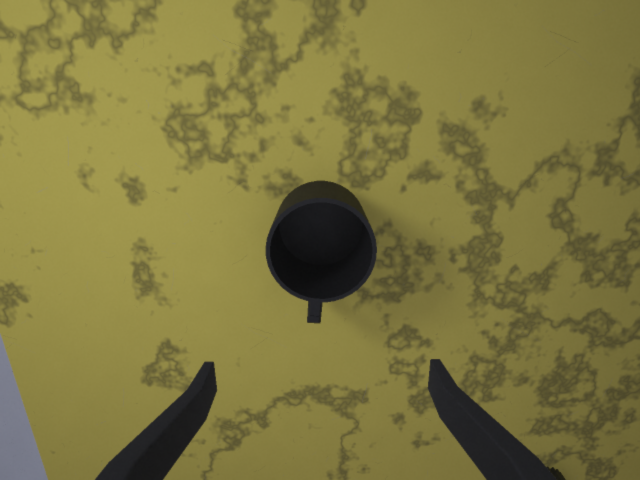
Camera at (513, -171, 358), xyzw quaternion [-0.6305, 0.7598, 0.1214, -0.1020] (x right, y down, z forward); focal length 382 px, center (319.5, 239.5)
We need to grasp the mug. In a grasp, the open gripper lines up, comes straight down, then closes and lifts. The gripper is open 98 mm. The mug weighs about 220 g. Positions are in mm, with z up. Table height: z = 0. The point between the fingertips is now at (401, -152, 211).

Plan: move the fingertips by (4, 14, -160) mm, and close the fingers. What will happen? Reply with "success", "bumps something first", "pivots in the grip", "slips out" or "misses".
bumps something first

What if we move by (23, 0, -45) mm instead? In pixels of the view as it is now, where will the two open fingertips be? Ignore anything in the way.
(225, 288) and (402, 286)

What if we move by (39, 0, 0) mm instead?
(191, 301) and (420, 299)
